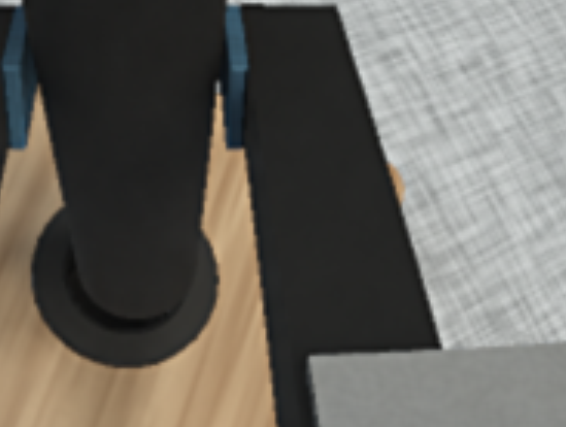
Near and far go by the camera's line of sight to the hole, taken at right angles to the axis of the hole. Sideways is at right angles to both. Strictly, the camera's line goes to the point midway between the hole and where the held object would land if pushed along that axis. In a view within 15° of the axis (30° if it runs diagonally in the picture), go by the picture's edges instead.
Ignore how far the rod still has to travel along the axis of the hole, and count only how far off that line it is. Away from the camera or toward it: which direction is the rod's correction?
Away from the camera.

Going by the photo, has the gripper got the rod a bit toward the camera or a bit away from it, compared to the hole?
A bit toward the camera, 2 mm.

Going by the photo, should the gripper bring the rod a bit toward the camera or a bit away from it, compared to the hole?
A bit away from the camera, 2 mm.

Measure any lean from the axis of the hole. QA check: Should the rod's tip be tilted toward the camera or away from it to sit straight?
The tip should be tilted 5° toward the camera.

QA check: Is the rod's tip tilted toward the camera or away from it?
The tip is tilted 5° away from the camera.

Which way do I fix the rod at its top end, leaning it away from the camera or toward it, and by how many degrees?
Away from the camera, 5°

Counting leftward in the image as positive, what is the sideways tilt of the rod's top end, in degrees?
9°

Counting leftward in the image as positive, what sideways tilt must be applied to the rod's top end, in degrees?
-9°
